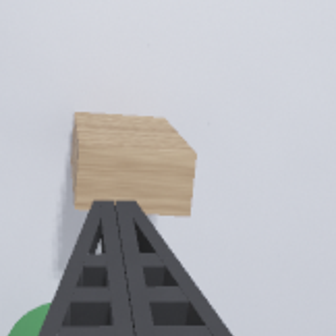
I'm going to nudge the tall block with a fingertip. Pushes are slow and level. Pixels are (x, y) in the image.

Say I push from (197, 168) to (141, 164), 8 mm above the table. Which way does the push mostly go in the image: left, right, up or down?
left

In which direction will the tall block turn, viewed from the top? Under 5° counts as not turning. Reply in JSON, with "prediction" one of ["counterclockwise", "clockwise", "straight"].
{"prediction": "clockwise"}
